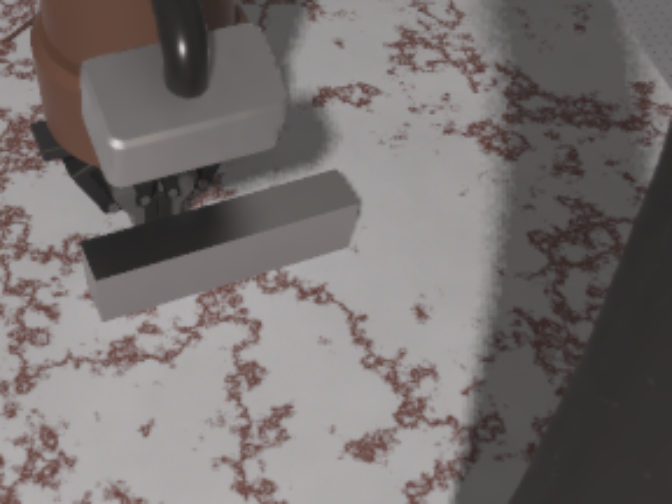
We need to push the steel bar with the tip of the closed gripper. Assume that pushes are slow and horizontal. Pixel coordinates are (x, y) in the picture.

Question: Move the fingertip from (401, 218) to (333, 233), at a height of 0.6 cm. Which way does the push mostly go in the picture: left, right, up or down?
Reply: left

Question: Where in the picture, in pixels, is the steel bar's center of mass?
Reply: (220, 244)

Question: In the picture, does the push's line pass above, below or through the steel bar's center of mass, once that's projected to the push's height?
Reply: Through it

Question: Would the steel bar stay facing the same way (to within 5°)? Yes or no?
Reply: Yes
